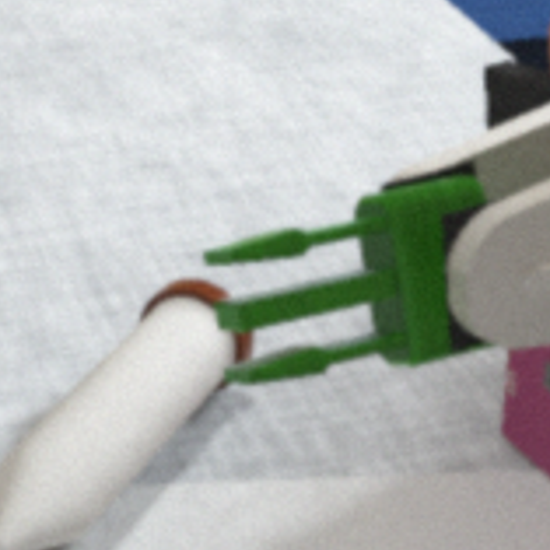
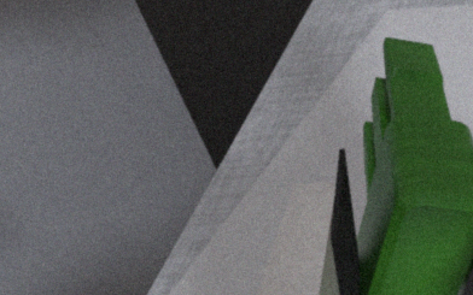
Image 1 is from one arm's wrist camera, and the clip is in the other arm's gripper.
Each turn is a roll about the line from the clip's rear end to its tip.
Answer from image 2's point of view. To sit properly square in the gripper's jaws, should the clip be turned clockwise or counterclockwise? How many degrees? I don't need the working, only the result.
counterclockwise, 17°
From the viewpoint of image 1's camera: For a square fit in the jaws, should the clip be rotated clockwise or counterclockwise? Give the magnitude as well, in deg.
clockwise, 17°
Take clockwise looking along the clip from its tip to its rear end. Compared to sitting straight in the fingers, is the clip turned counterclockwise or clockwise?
counterclockwise
